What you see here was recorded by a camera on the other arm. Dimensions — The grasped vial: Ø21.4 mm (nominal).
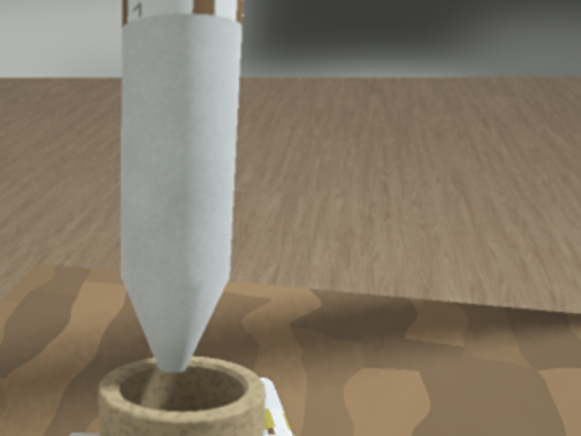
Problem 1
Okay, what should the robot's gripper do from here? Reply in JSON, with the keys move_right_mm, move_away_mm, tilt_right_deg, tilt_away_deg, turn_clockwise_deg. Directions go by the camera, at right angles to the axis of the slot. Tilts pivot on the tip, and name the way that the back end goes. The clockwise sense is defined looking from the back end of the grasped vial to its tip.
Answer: {"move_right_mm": 1.8, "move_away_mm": -5.9, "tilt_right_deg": -2, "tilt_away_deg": -5, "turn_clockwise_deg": 0}
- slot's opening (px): (181, 383)
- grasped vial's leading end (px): (172, 368)
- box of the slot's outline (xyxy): [119, 362, 244, 409]
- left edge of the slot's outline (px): (119, 383)
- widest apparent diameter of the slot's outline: 125 px
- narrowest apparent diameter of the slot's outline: 48 px
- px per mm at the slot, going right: 5.1
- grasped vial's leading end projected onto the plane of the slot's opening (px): (172, 372)
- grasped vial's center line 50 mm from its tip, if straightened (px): (171, 106)
